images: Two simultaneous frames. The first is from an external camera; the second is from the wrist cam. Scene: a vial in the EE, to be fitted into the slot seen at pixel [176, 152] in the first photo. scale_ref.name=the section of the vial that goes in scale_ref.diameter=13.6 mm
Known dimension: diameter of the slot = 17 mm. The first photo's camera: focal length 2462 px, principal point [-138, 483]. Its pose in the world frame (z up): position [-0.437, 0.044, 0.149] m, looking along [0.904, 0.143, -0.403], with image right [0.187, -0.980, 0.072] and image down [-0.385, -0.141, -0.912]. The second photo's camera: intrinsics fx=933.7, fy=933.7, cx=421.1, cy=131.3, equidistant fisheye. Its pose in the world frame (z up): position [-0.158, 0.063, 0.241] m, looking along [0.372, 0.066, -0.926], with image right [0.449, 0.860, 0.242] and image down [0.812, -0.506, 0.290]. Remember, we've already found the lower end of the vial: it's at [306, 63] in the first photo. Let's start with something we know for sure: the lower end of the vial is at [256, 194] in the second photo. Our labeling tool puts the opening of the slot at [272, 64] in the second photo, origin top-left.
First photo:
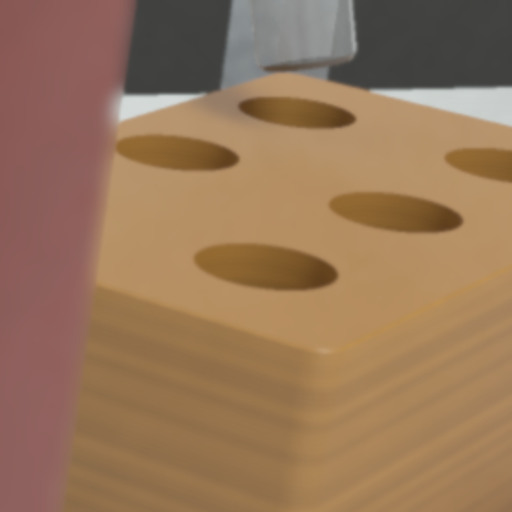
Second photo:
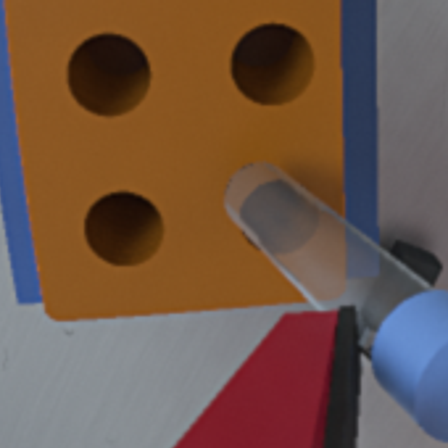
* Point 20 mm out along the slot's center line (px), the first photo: [195, 4]
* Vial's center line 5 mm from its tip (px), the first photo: [303, 27]
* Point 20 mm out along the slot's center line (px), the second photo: [282, 89]
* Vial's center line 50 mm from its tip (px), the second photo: [366, 293]
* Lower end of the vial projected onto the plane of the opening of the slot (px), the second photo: [252, 177]
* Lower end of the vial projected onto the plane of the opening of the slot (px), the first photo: [296, 131]
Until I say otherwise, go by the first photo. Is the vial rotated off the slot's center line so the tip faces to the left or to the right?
Right
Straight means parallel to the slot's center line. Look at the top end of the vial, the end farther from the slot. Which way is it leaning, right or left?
Left
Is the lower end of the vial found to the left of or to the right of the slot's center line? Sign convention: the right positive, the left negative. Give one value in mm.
15.7
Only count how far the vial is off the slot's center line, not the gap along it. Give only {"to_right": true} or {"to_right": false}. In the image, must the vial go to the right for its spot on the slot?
{"to_right": false}
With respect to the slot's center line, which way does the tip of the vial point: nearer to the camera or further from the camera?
Nearer
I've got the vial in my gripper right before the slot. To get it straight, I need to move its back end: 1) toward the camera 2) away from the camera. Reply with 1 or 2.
1
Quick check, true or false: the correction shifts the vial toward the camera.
True
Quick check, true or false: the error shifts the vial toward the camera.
False
